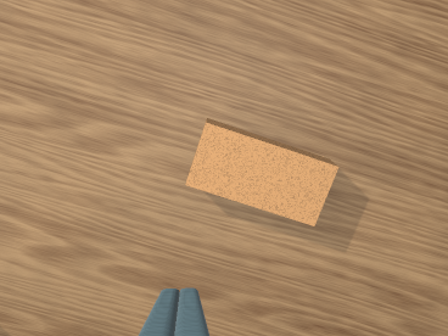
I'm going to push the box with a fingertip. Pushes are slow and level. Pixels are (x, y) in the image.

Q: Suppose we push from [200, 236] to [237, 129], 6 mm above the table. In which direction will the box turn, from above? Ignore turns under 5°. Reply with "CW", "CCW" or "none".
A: CW
